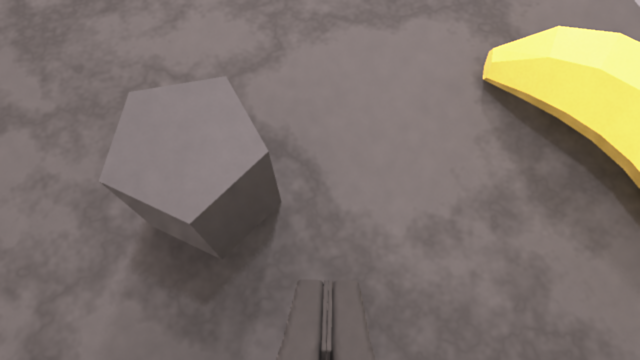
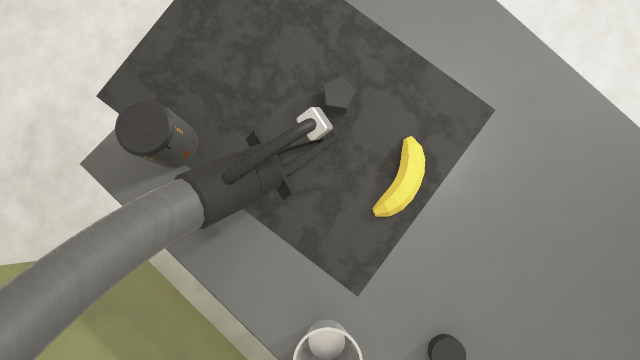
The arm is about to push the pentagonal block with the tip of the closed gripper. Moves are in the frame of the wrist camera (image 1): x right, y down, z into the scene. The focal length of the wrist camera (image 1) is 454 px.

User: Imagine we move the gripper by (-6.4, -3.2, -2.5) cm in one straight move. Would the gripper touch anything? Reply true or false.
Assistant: true

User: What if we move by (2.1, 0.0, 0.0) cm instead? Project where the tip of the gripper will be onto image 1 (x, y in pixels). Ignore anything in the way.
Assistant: (399, 298)

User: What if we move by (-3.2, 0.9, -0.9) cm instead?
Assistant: (211, 341)
